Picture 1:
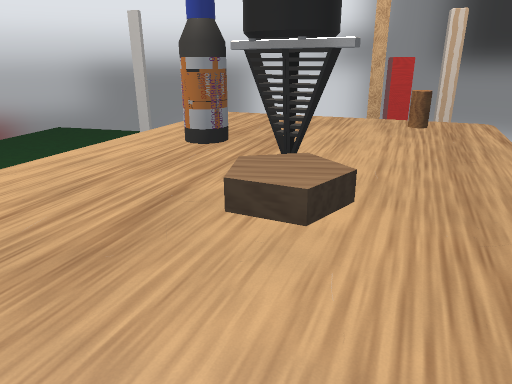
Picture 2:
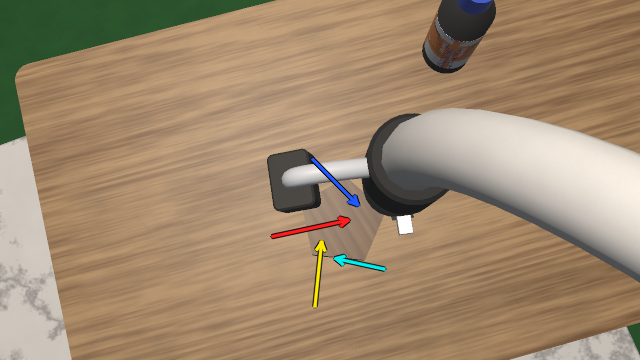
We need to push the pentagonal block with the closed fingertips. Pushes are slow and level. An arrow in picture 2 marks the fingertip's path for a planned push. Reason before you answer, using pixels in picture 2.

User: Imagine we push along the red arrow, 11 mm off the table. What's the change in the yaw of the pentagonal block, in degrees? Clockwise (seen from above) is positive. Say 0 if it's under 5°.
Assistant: Center of mass: [341, 222]
Path: [272, 236] to [348, 220]
The line of the push goes through the center of mass.
That leaves almost no lever to turn it.
Answer: 0
